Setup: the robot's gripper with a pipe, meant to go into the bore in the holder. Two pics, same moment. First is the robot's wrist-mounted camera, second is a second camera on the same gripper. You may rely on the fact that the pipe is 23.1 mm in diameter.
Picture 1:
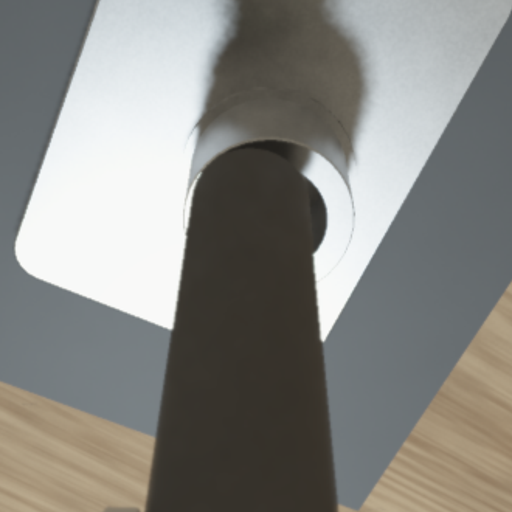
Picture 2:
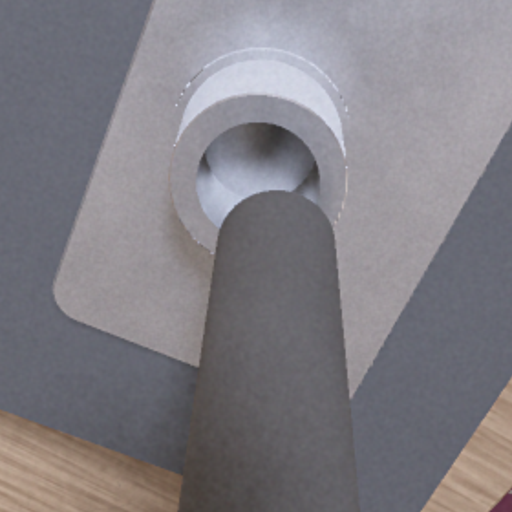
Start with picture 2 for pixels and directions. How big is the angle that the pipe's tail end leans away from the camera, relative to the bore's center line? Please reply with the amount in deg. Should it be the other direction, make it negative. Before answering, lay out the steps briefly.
If it were straight, the pipe would be seen about 24° from end-on
It's seen about 24° from end-on
Its tail end leans 24 - 24 = 0°
=> 0
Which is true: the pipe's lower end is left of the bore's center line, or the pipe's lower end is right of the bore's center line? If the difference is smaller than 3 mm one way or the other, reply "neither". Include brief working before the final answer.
Tip at (276, 247), bore at (258, 184)
Gap along the axis ≈ 11.5 mm
Pushed straight in, it lands at (276, 224)
Its miss has a component of 20.7 px right
Scale that way ≈ 4.96 px/mm
Offset = 20.7 / 4.96 = 4.2 mm
=> Right
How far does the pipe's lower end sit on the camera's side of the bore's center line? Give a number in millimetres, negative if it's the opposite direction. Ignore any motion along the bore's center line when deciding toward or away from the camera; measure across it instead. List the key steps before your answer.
Picture 2: tip at (276, 247), bore at (258, 184)
Picture 1: tip at (250, 205), bore at (268, 221)
Let g be the gap along the axis, d the offset away from picture 2's camera, and s the offset to the right in picture 2
s ≈ 4.2 mm
In picture 2 it looks 11.6 mm out along the axis: 0.35 g + 0.94 d - 0.03 s = 11.6
In picture 1 it looks -3.1 mm out along the axis: 0.41 g - 0.91 d - 0.06 s = -3.1
Solving: g = 11.4 mm, d = 8.2 mm
=> -8.2
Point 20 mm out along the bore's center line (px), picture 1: (269, 264)
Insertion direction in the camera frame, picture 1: [0.03, -0.56, 0.83]
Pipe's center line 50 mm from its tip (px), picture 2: (272, 378)
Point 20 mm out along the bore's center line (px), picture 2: (255, 222)
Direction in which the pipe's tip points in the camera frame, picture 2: [0.03, -0.56, 0.83]
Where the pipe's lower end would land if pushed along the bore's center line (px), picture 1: (250, 183)
